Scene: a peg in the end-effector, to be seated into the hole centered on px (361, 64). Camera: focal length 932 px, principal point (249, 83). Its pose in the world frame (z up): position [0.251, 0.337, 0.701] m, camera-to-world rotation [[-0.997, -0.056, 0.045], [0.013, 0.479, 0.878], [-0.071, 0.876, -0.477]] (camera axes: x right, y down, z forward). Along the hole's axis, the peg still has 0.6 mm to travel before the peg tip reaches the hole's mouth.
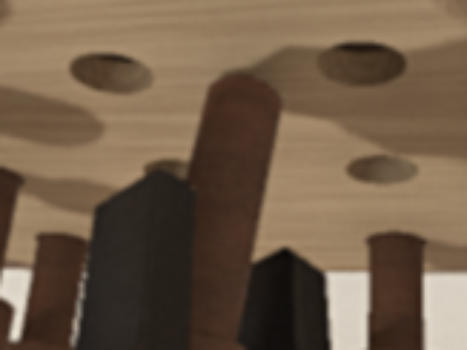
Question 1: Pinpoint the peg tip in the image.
(247, 89)
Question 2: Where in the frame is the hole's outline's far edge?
(357, 86)
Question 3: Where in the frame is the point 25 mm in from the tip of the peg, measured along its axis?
(202, 285)
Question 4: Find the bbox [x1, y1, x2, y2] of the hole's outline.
[315, 41, 406, 86]
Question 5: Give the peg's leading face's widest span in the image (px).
52 px
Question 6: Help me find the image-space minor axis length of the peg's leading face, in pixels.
28 px
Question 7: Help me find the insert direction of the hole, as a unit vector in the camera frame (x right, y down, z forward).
[0.07, -0.88, 0.48]
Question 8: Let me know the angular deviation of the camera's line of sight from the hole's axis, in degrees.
60°
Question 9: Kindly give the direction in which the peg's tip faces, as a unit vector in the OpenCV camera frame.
[0.18, -0.81, 0.56]
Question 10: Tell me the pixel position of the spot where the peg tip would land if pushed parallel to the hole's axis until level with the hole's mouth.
(247, 84)
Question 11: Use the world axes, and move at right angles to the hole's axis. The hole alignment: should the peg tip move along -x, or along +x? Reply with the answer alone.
-x
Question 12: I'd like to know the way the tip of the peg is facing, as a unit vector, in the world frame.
[-0.11, 0.11, -0.99]
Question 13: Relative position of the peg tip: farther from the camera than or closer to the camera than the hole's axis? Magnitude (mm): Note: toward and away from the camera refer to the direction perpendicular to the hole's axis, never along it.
Farther, 6 mm
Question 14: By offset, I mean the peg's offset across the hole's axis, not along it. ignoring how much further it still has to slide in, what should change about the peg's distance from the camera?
make it closer
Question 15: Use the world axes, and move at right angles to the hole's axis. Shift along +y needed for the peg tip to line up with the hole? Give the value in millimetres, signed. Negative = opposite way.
-6
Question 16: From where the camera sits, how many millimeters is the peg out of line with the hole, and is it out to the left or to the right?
13 mm, to the left
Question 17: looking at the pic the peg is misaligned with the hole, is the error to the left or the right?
to the left
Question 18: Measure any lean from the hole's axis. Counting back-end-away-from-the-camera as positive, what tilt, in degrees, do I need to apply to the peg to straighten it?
6 degrees
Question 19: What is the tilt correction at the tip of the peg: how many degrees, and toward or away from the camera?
6° toward the camera
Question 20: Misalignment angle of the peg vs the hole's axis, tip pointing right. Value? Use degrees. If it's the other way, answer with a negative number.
6
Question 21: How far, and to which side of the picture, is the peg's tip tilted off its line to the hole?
6° to the right
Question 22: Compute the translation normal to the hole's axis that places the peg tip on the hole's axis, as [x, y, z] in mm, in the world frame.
[-12.9, -6.2, 0.0]
